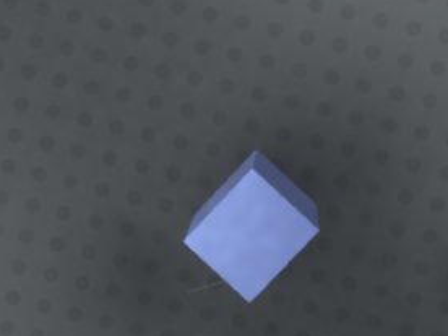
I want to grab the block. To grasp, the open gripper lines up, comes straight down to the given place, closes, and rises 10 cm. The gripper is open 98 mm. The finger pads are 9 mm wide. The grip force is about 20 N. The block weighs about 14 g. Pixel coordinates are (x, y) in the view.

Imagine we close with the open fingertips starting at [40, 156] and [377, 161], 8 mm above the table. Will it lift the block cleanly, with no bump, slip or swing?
No
